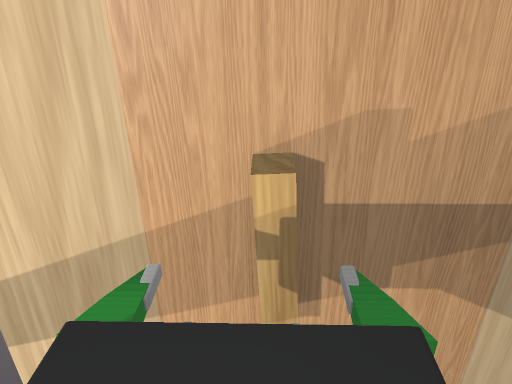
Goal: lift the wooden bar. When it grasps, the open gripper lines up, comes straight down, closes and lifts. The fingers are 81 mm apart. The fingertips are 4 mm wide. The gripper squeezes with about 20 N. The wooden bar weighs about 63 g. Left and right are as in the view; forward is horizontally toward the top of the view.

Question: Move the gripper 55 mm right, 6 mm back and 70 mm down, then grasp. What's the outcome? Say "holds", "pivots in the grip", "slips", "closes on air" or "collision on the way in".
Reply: collision on the way in

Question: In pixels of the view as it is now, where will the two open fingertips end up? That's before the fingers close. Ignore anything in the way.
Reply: (278, 206) and (410, 207)

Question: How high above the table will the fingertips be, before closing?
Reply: 19 mm

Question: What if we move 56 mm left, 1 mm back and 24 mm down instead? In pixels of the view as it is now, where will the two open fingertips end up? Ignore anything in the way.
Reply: (67, 238) and (222, 239)

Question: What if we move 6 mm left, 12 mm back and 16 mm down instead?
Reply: (161, 268) and (321, 270)

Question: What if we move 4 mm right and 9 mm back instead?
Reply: (173, 285) and (347, 287)

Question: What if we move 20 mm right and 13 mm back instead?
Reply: (207, 291) and (380, 294)

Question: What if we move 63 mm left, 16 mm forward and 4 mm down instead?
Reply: (22, 232) and (199, 233)

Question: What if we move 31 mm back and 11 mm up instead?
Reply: (163, 336) and (337, 339)

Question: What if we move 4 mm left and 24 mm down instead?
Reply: (166, 239) and (324, 240)
